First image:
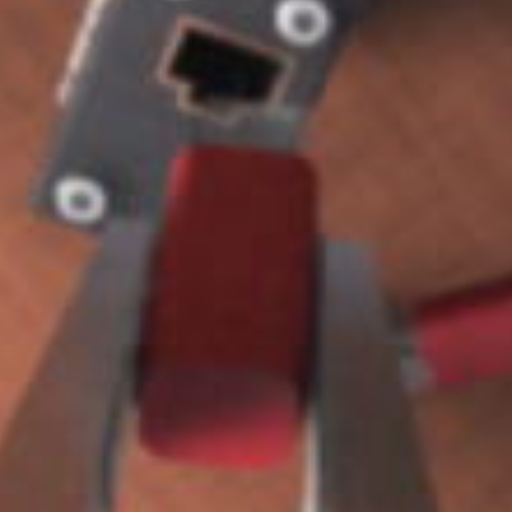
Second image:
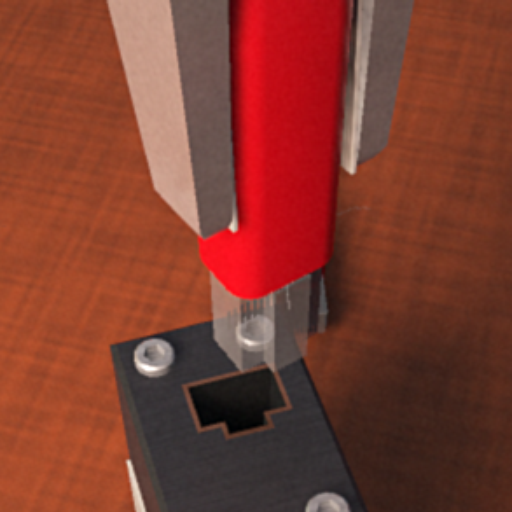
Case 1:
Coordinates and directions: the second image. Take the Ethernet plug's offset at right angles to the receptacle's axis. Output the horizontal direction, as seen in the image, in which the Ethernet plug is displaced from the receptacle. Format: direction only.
right
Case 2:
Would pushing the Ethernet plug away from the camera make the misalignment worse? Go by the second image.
Yes
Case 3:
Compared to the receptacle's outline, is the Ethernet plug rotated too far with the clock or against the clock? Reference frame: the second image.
against
